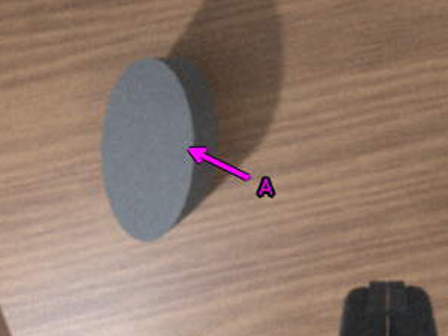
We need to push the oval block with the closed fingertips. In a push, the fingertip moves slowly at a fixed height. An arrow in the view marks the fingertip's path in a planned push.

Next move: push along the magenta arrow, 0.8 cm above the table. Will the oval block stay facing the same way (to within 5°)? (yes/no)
yes
